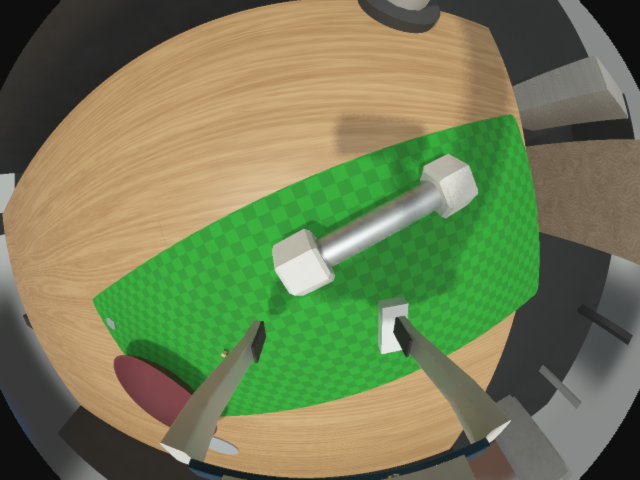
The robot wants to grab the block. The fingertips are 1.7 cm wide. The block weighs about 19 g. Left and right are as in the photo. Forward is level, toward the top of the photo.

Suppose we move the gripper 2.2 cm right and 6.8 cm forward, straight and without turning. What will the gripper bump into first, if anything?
The dumbbell

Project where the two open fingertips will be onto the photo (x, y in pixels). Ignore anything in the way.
(287, 251) and (429, 248)

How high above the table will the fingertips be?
3.0 cm

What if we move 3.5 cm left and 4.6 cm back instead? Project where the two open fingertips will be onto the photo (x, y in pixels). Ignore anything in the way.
(236, 363) and (350, 366)

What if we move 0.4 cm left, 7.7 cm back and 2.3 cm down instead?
(274, 371) and (373, 368)
